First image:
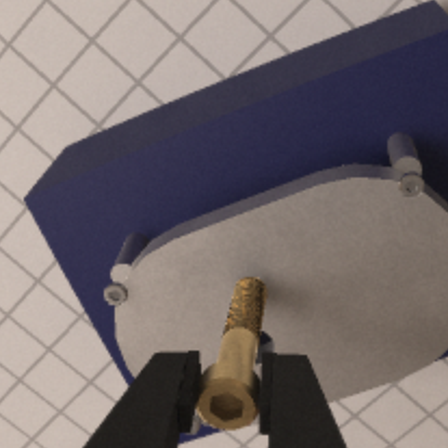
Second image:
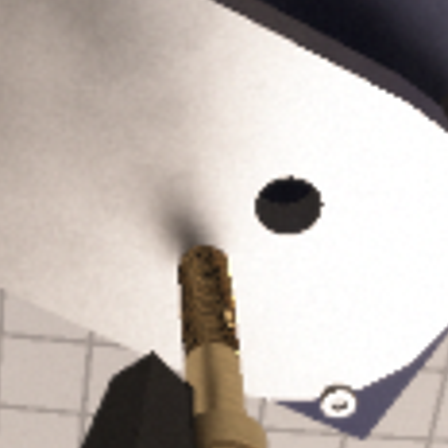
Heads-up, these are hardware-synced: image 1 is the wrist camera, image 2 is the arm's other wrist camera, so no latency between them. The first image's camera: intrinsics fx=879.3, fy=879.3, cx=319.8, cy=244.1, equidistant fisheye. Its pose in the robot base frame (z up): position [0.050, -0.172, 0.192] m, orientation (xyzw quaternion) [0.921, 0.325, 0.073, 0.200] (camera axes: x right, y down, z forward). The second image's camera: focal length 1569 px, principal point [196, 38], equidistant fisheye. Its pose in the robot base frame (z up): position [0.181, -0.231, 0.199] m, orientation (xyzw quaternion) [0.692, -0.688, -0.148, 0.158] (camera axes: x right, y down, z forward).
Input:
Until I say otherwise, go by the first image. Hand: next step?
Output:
Shift the held screw 2 mm right and 12 mm away from the camera. Then slide it straight in.
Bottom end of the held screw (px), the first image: [251, 290]
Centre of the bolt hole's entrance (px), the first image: [254, 347]
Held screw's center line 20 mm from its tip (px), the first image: [238, 350]
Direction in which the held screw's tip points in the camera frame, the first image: [0.03, -0.42, 0.91]
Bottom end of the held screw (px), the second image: [204, 266]
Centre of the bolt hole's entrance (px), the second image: [289, 206]
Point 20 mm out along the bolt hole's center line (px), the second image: [301, 313]
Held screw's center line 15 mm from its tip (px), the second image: [211, 349]
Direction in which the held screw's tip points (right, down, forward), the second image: [-0.04, -0.44, 0.90]
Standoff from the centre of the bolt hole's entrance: 0 mm
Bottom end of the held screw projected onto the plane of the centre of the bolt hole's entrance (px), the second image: [204, 265]
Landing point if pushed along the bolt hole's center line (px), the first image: [251, 289]
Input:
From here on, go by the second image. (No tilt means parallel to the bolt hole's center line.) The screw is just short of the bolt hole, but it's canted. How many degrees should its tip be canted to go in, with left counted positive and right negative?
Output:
-2°
